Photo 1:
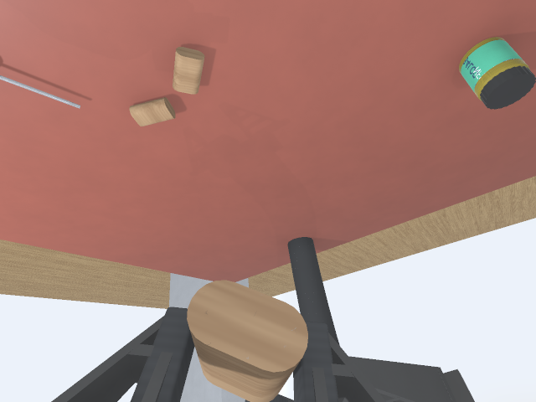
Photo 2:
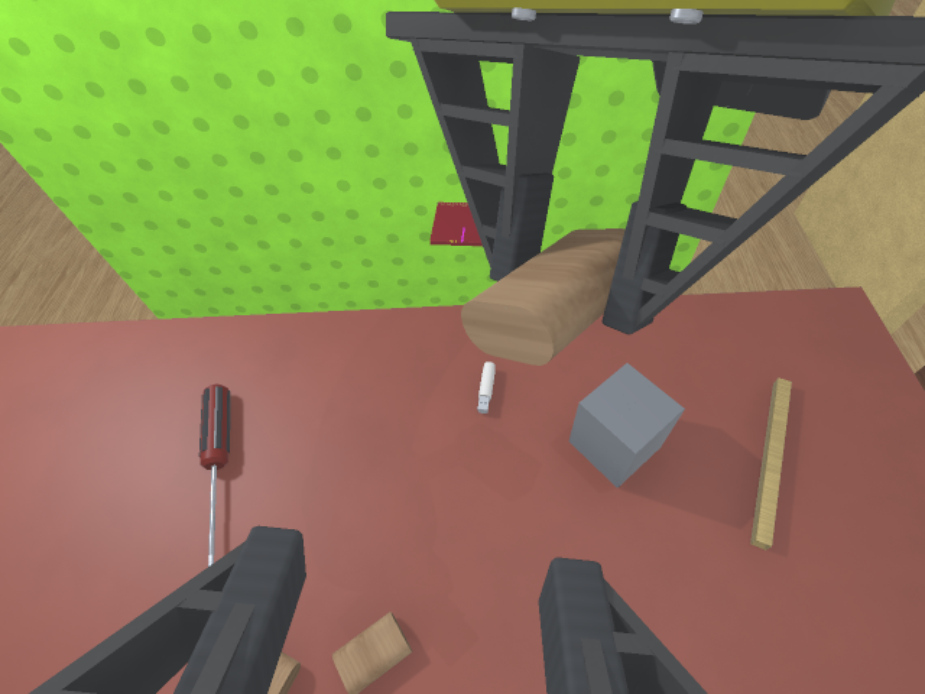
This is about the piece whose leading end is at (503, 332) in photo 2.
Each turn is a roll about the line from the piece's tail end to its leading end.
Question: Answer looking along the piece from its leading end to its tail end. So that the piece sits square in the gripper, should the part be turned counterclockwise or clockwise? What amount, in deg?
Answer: 16° clockwise

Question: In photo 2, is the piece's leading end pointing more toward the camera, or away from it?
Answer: Toward

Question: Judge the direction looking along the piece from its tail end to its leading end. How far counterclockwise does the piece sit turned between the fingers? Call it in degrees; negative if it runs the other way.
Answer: -16
